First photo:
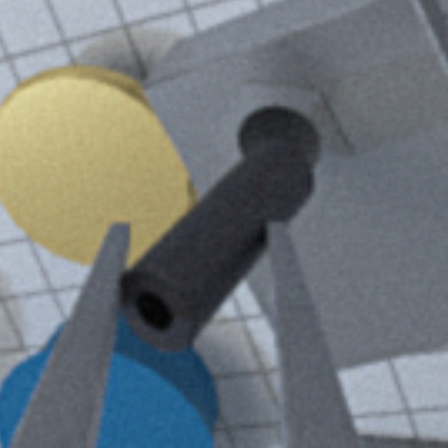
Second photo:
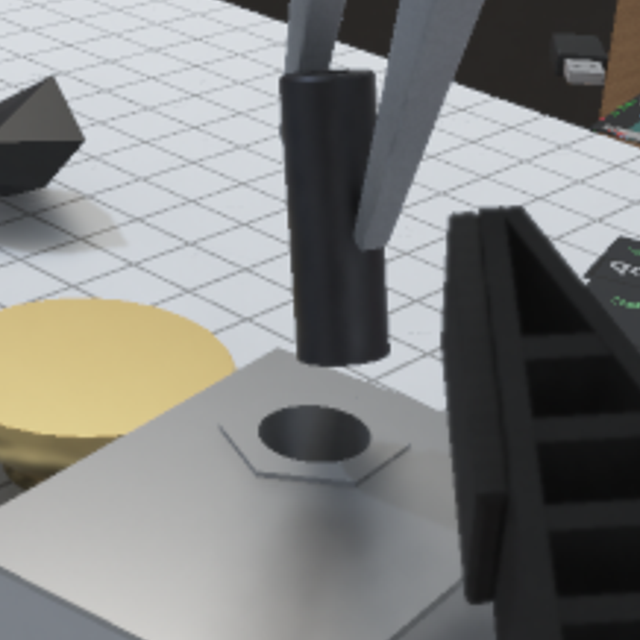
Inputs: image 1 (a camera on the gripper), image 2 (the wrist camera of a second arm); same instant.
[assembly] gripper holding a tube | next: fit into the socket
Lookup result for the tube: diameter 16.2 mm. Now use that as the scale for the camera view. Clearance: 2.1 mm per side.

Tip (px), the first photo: [280, 173]
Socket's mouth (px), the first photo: [279, 143]
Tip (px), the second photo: [343, 355]
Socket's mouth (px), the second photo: [314, 433]
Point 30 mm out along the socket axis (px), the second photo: [326, 281]
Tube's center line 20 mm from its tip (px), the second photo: [336, 241]
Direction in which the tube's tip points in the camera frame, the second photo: [0.05, 0.96, 0.27]
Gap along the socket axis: 17 mm
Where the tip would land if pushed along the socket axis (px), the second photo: [336, 439]
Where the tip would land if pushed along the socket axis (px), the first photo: [292, 135]
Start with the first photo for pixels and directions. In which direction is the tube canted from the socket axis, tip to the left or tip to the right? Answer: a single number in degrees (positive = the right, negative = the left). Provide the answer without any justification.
15
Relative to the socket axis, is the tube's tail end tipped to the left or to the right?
Left
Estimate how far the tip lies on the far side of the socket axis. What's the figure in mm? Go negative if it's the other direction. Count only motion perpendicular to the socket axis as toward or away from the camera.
-3
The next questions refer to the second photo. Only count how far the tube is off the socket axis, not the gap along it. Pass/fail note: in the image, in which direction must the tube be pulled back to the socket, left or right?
Left
